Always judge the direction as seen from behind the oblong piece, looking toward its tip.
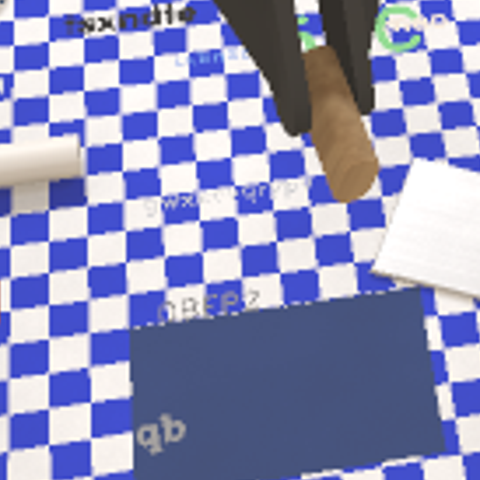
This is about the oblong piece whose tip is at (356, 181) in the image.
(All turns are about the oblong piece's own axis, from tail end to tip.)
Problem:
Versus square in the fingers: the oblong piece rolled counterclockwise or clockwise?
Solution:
Counterclockwise
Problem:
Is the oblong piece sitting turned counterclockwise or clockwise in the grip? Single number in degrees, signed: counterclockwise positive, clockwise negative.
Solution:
20
